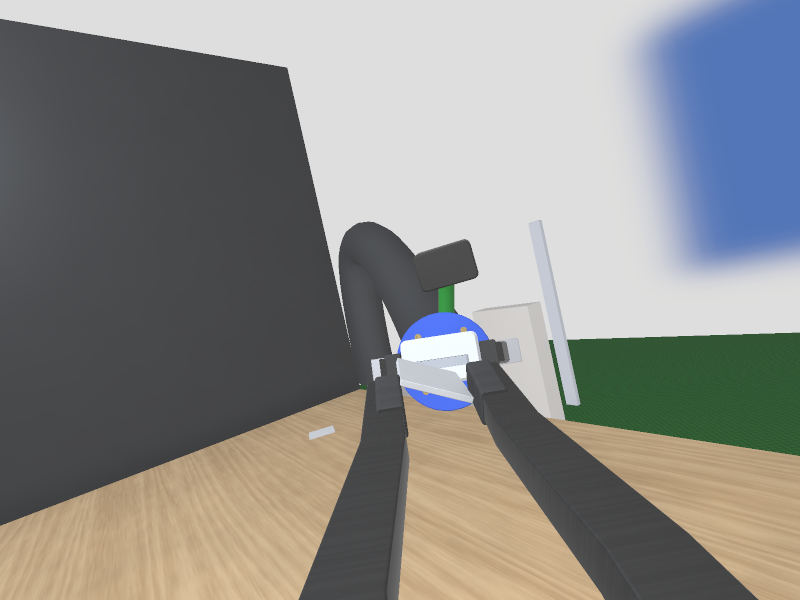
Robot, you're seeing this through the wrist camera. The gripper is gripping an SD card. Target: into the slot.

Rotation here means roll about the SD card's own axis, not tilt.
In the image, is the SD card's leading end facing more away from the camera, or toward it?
Away
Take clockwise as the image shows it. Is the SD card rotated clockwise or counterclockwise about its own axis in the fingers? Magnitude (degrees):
23 deg clockwise
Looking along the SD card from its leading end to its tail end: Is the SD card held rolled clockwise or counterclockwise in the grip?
Counterclockwise
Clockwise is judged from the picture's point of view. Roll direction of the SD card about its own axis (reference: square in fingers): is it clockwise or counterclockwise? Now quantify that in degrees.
23 deg clockwise
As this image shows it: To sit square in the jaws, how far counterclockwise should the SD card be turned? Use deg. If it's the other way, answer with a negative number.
23
